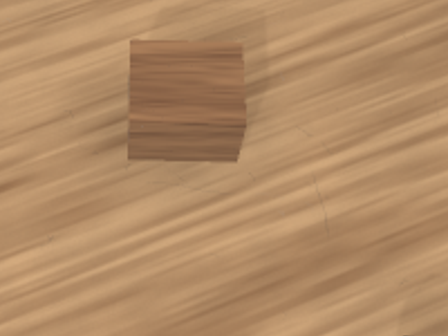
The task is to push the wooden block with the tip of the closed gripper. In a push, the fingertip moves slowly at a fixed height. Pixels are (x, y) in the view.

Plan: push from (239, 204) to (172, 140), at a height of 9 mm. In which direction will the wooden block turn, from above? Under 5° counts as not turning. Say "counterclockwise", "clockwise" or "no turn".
clockwise
